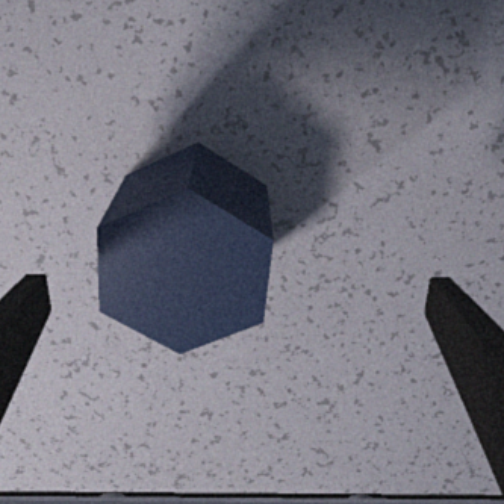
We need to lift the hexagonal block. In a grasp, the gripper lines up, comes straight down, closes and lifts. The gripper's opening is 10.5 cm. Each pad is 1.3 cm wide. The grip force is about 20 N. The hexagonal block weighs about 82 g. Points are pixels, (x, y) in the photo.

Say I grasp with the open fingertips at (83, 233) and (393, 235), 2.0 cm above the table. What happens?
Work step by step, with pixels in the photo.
Way in: clear.
The fingers overlap it by 1.9 cm from their tips.
Width at the pads: 5.1 cm
Once gripped, the pads press on it head-on.
Weight: about 82 g
Center of mass: (189, 243), 0.4 cm horizontally from the middle of where it's gripped
The pads can hold that.
Answer: It's held firmly, and lifts cleanly.
